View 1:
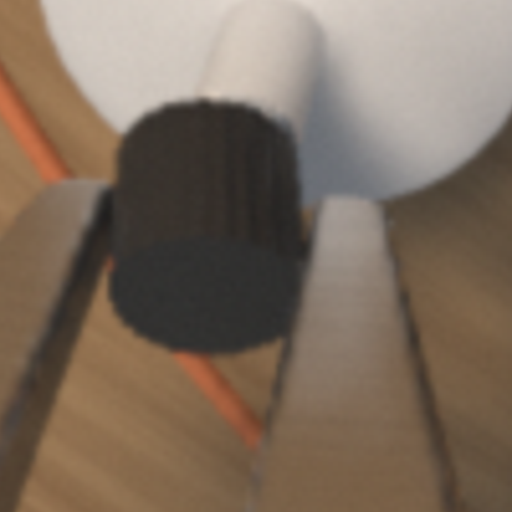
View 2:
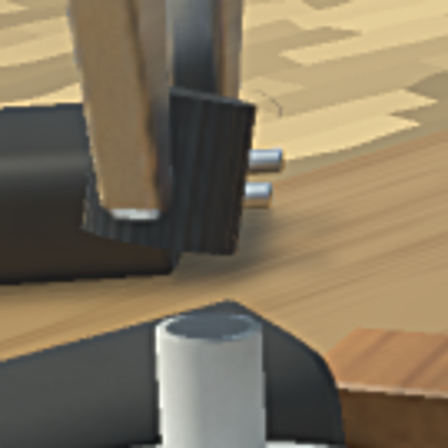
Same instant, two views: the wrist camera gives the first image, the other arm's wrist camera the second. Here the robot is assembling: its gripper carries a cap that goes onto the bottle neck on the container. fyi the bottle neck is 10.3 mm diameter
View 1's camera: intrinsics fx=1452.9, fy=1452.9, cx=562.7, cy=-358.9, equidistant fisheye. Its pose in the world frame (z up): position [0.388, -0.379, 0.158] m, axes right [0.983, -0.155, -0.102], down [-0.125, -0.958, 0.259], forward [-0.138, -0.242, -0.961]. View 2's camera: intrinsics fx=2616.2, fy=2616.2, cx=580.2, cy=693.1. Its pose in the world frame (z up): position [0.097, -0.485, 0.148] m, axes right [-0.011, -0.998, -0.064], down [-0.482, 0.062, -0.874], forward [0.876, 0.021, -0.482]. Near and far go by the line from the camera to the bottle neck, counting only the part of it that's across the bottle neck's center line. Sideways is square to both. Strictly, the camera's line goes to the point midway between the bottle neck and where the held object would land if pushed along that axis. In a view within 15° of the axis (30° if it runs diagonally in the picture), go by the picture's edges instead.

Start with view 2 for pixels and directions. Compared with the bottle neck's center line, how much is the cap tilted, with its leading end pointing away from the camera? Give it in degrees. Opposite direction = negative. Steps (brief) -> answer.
If it were straight, the cap would be seen about 76° from end-on
It's seen about 84° from end-on
Its rear end leans 84 - 76 = 8° away from the camera, so its leading end points towards the camera
=> -8
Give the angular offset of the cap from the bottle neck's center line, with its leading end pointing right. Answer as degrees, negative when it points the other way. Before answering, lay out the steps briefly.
Leading end at (159, 240)
10 mm back along its center line: (173, 136)
If it were straight, that would be at (153, 136)
The difference has a component of 20.2 px right
At about 10.6 px/mm, that's 20.2 / 10.6 = 1.9 mm
Its rear end leans asin(1.9 / 10) = 11° that way, so its leading end points left
=> -11
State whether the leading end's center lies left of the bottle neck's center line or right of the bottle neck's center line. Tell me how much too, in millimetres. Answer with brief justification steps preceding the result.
Leading end at (159, 240), bottle neck at (208, 326)
Gap along the axis ≈ 8.5 mm
Pushed straight on, it lands at (164, 326)
Its miss has a component of 43.3 px left
Scale that way ≈ 10.31 px/mm
Offset = 43.3 / 10.31 = 4.2 mm
=> Left, 4.2 mm
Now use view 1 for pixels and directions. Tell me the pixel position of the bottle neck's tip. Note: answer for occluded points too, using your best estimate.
(240, 140)
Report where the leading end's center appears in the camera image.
(207, 162)
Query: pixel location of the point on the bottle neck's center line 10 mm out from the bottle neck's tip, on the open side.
(216, 213)
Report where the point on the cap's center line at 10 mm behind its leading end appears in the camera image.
(207, 256)
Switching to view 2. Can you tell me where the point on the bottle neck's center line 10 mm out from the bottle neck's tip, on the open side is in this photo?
(202, 226)
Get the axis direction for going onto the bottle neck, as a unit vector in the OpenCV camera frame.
[-0.01, 0.91, 0.41]
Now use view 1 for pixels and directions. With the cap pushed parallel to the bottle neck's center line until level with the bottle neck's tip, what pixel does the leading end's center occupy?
(228, 101)
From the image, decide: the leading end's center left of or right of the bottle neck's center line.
Left
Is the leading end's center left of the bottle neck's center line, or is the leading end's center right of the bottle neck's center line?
Left
